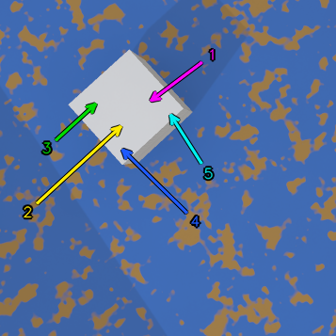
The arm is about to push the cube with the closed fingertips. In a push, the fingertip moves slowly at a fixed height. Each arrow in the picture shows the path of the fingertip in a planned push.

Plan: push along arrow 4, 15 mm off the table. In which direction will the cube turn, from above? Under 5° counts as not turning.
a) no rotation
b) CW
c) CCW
b
